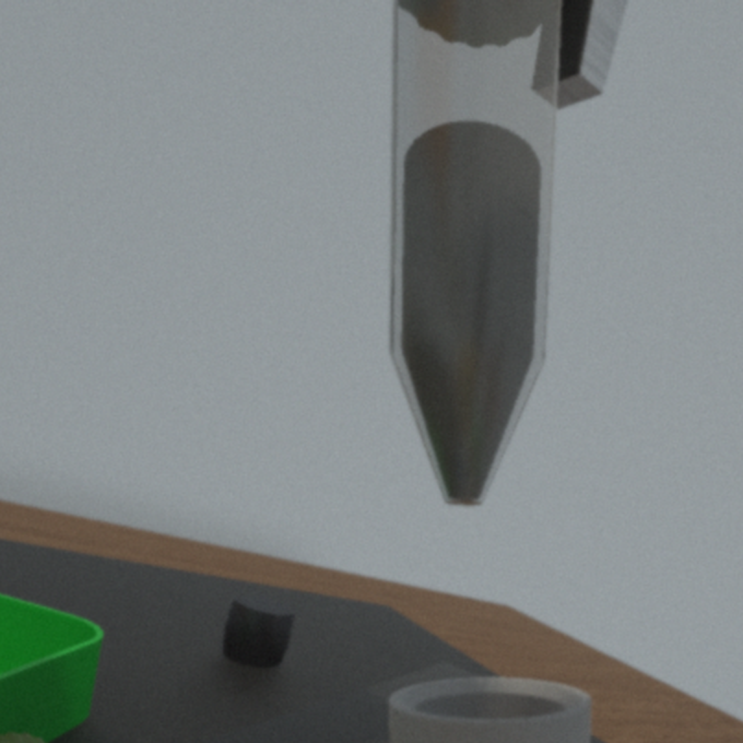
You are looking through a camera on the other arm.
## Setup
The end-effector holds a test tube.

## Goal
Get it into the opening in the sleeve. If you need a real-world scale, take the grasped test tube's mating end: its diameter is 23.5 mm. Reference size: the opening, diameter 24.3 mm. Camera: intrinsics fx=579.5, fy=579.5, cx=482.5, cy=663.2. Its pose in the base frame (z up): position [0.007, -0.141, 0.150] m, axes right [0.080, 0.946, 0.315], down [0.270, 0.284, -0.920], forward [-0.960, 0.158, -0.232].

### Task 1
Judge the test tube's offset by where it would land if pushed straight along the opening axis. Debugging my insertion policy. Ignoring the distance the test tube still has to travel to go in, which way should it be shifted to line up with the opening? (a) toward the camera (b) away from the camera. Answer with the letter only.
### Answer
a
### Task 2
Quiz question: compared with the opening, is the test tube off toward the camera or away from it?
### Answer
Away from it
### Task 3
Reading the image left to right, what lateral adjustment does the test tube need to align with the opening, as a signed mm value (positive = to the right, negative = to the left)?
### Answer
+4 mm
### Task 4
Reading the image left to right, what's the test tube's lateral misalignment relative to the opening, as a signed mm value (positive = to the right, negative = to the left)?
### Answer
-4 mm
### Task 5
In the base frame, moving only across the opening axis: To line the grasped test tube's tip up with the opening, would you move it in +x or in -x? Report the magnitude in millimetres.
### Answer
+x, 5 mm
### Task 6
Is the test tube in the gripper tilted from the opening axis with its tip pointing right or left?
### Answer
left
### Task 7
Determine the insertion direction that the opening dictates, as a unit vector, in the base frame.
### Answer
[0.11, 0.31, -0.95]
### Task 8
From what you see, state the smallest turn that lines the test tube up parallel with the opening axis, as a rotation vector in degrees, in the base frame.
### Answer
[2, 1, 1]
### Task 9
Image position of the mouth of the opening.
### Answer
x=489, y=696
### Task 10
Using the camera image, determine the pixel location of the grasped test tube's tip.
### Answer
x=463, y=503
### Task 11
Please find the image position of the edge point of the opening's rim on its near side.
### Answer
x=491, y=715
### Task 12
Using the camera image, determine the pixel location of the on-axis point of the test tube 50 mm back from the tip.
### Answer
x=473, y=149
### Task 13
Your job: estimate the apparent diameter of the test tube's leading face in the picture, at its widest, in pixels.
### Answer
37 px
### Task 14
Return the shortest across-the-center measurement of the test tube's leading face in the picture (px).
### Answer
5 px
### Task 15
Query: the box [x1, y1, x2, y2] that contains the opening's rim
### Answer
[412, 681, 567, 715]
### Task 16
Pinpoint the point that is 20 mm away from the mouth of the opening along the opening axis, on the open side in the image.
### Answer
x=490, y=567
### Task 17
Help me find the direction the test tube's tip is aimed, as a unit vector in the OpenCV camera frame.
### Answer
[-0.03, 0.99, 0.14]
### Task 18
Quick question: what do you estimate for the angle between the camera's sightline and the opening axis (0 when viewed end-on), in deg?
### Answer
77°
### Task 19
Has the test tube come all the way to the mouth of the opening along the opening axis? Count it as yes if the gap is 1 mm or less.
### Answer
no
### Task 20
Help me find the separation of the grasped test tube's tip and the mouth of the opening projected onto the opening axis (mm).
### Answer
30 mm
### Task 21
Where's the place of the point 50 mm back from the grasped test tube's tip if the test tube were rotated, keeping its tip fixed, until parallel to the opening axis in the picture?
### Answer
x=461, y=141
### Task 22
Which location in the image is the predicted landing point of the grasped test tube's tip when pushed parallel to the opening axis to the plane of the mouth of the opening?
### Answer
x=464, y=689
